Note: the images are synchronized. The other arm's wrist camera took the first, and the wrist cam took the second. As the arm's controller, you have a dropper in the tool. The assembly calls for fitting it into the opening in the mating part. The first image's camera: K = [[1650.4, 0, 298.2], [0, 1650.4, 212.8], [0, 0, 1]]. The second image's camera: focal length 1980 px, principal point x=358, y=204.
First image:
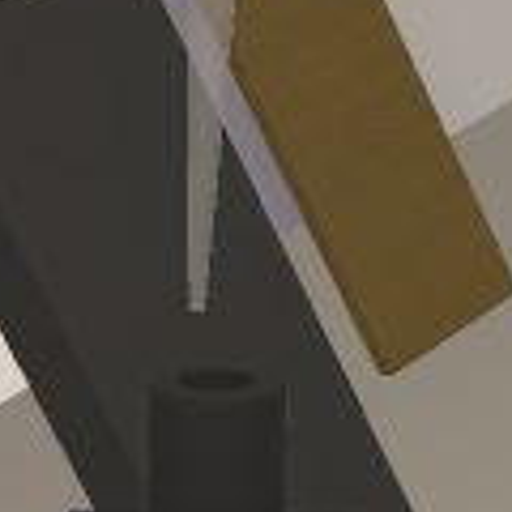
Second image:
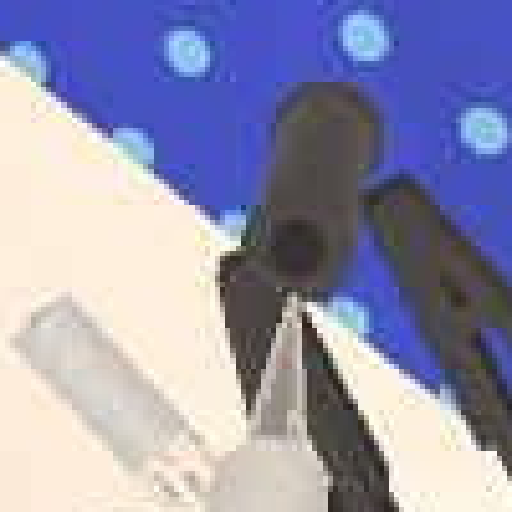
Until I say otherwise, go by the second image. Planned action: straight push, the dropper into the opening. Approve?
Not yet. Shift the dropper 1.0 mm left and 3.6 mm toward the camera. Then slide it straight in.
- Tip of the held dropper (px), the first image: x=196, y=310
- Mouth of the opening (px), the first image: x=216, y=380
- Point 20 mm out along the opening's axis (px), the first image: x=218, y=152
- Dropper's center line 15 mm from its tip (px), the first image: x=204, y=134
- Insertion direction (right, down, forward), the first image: [-0.01, 0.99, 0.16]
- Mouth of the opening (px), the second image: x=297, y=249
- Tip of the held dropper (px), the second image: x=293, y=300
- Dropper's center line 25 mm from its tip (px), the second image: x=284, y=375
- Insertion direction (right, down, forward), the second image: [0.04, -0.26, 0.97]
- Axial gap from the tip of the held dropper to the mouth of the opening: 6.9 mm
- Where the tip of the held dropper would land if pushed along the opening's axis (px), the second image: x=298, y=281
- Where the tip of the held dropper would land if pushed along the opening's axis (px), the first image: x=196, y=390
